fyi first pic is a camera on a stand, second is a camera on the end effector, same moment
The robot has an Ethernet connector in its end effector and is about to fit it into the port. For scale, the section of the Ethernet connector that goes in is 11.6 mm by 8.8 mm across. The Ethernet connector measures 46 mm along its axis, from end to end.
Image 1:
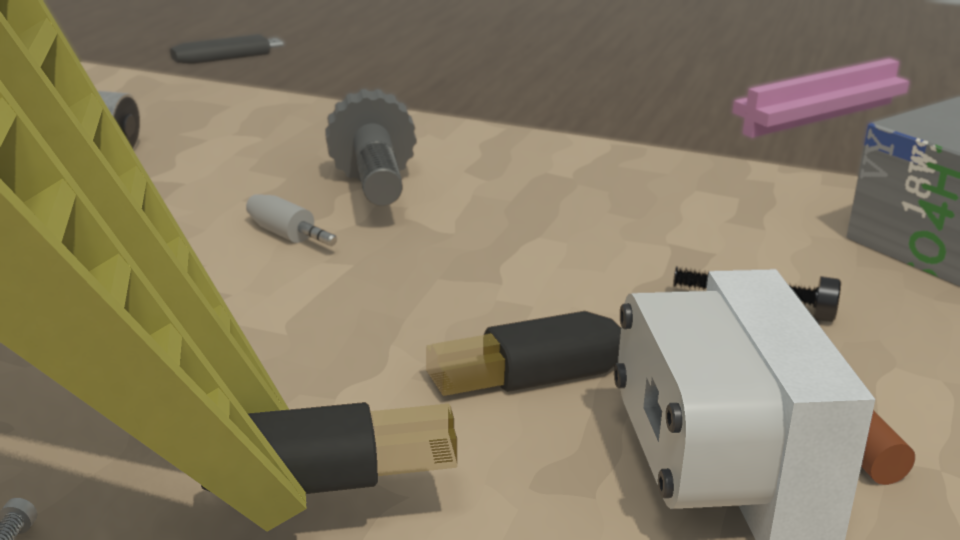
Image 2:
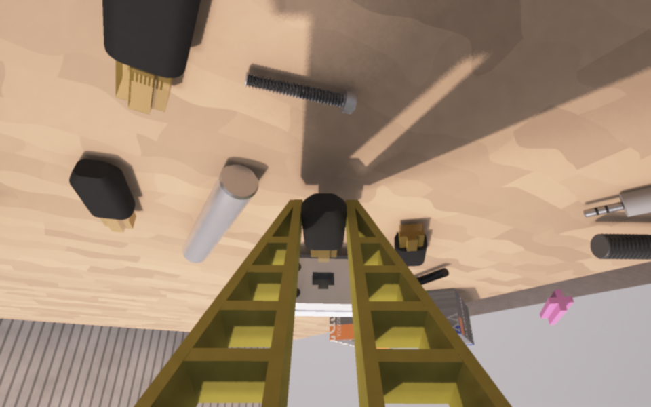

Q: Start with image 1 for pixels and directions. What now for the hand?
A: Tilt the Ethernet connector's rear end 3.4° up in the image and 2.5° away from the camera, pivoting on its tip. Shift the Ethernet connector 3.3 mm up in the image and 0.8 mm away from the camera. Then push it straight in.
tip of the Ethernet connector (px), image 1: (452, 435)
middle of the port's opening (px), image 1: (652, 409)
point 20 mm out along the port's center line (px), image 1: (550, 413)
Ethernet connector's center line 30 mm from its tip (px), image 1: (291, 451)
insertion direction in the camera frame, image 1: [0.99, -0.03, 0.12]
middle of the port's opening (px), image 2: (323, 278)
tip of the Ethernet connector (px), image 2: (323, 250)
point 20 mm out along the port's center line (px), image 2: (326, 267)
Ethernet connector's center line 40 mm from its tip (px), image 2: (323, 210)
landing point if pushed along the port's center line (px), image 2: (318, 274)
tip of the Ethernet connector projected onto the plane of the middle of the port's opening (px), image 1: (654, 426)
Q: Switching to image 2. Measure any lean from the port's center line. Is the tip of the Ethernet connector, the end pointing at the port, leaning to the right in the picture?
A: Yes
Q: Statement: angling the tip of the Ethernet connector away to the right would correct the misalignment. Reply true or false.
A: false
